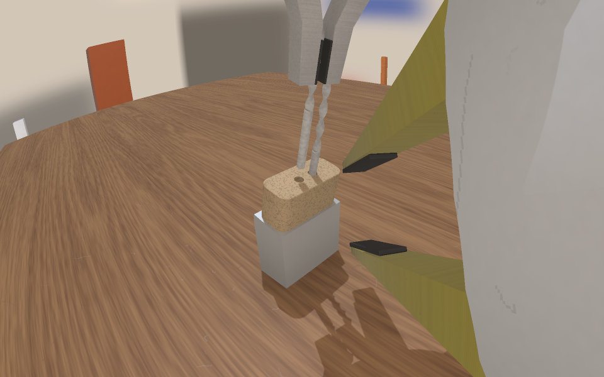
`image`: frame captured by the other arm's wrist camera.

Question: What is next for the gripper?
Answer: It's lined up and straight, so slide it straight in.
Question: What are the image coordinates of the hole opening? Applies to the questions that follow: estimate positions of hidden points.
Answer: (299, 179)
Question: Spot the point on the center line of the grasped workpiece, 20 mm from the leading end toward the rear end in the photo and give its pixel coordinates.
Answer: (306, 127)
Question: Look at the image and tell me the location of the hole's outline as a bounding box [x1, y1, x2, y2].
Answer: [294, 176, 304, 182]
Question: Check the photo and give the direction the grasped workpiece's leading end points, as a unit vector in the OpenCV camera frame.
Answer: [-0.12, 0.79, 0.60]
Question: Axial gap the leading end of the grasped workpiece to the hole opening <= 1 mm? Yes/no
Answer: no
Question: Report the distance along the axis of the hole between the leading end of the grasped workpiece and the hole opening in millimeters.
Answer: 7 mm
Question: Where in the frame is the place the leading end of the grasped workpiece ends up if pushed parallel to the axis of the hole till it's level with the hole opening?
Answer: (298, 179)
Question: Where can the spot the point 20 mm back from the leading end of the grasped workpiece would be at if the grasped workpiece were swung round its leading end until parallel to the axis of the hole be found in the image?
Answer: (306, 127)
